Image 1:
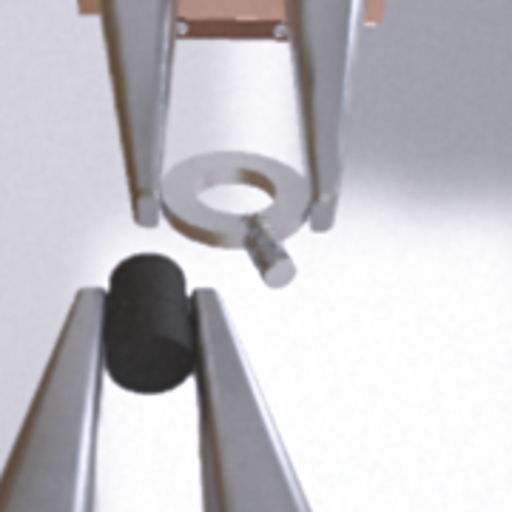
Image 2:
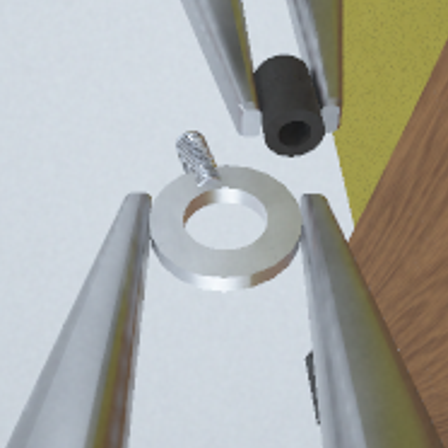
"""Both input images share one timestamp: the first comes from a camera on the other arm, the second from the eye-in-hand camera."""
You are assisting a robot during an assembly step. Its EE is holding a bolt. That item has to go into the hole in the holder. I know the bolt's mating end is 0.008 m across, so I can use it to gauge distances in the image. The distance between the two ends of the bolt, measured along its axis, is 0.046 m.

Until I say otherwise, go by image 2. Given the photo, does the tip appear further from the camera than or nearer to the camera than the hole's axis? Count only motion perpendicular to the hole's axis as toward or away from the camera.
nearer

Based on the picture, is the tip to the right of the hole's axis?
no

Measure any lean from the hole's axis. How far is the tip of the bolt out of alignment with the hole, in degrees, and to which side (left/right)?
13 degrees, left
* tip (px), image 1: (281, 276)
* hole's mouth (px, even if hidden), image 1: (147, 283)
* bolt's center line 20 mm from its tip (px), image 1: (248, 221)
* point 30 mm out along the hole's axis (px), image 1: (145, 199)
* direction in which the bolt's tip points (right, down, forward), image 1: [0.24, 0.47, -0.85]
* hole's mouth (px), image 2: (294, 133)
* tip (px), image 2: (189, 142)
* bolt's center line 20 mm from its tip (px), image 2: (213, 196)
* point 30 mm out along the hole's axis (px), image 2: (315, 220)
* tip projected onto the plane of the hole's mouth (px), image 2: (189, 139)
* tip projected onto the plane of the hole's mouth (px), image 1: (281, 279)

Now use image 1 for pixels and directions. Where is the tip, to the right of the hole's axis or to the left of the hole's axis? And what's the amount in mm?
26.7 mm right

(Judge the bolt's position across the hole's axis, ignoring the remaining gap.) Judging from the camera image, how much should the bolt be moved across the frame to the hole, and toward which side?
26.7 mm toward the left
